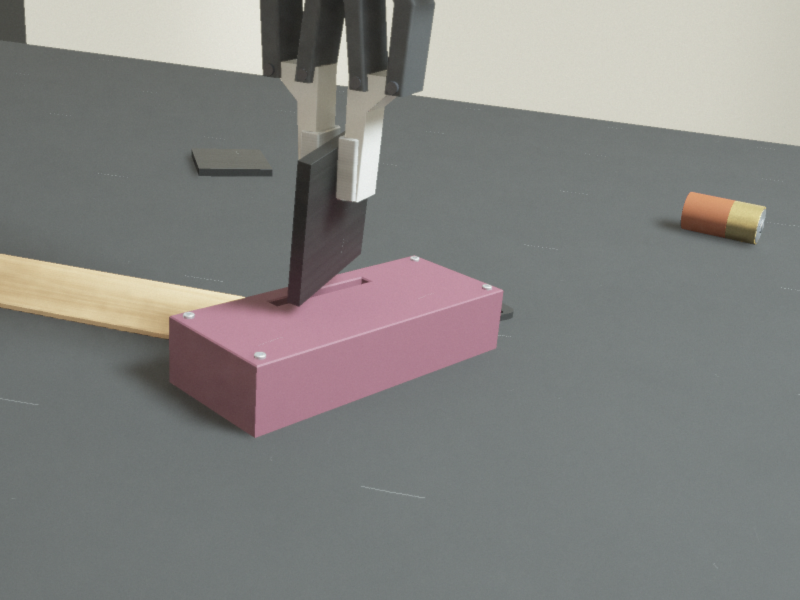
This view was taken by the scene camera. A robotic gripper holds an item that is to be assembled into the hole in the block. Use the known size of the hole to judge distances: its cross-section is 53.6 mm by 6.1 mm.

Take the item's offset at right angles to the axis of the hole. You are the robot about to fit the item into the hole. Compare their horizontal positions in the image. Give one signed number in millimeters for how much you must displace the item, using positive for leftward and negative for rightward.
+1.5 mm
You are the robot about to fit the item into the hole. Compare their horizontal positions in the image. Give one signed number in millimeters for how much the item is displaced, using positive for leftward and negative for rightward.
-1.5 mm
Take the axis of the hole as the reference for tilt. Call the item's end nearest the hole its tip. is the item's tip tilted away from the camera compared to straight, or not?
yes
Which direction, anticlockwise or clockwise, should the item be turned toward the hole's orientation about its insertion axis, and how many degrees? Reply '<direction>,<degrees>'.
clockwise,20.2
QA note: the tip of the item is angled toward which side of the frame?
Left
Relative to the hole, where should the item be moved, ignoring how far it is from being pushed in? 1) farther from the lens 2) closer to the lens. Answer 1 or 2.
1
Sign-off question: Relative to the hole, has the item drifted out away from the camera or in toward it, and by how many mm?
In toward the camera, 7.3 mm
